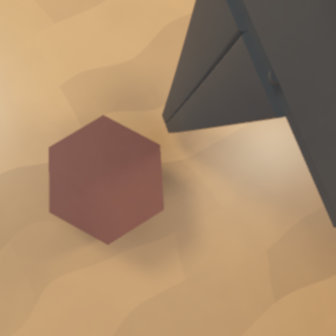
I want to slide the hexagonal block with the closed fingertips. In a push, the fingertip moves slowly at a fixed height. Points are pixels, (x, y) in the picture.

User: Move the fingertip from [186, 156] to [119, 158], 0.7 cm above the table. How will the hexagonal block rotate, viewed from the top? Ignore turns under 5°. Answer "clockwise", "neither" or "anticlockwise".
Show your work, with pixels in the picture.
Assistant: In the picture, it goes mostly left.
The center of mass is at [102, 182].
The push's line passes above the center of mass.
Pushing left, above the center of mass, turns it counterclockwise.
Answer: anticlockwise
